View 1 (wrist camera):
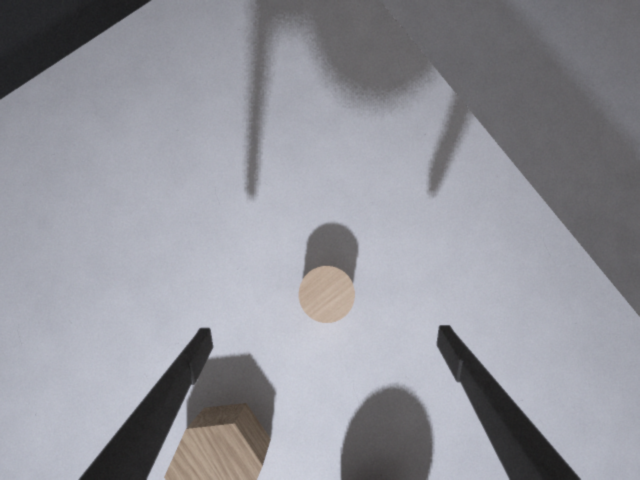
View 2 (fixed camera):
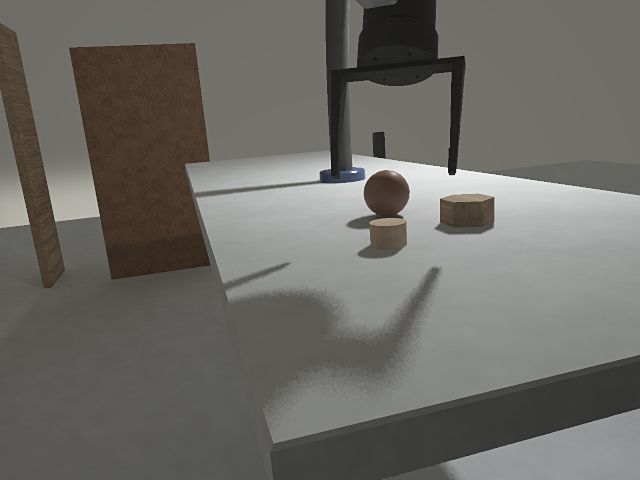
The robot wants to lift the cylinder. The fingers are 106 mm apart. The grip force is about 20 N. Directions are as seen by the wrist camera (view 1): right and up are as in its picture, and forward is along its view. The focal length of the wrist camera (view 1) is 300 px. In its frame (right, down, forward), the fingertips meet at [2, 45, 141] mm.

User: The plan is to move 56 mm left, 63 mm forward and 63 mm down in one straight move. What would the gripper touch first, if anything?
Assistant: The table

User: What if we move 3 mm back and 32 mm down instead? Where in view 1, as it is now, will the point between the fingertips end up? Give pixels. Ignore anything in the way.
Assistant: [324, 406]

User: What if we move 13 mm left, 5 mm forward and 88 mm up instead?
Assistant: [298, 152]

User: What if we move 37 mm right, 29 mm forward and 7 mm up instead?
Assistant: [388, 307]
